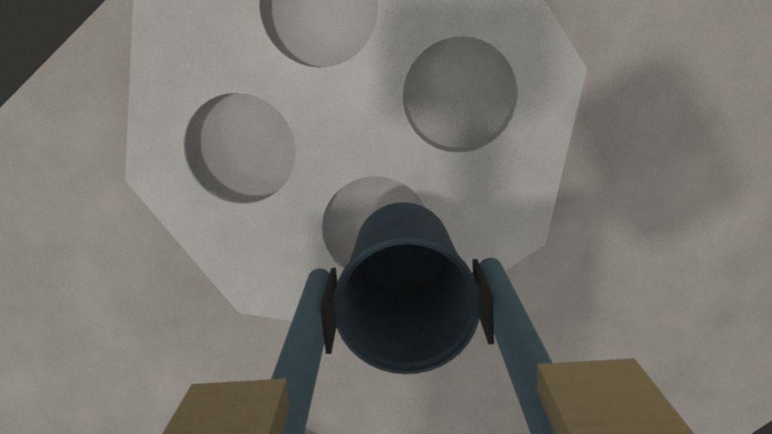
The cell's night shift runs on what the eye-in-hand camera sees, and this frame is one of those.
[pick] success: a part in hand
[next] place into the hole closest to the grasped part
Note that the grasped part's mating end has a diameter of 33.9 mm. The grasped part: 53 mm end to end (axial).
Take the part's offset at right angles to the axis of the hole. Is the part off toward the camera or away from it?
toward

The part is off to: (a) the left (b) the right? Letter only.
b

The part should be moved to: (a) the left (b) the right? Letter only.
a

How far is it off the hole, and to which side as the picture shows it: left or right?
10 mm to the right
